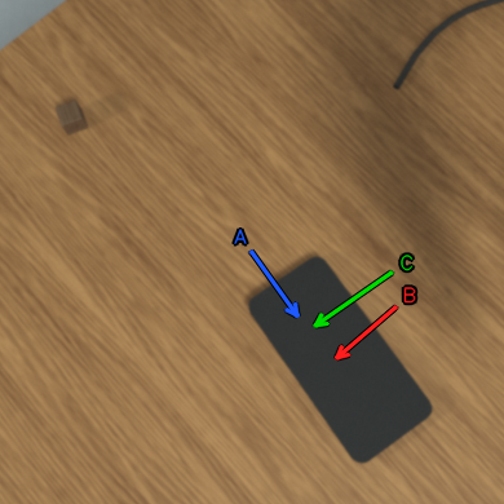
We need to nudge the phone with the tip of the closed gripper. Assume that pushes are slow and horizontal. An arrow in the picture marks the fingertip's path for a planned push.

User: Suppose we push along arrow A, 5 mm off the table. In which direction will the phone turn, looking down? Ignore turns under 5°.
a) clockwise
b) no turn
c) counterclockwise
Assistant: b
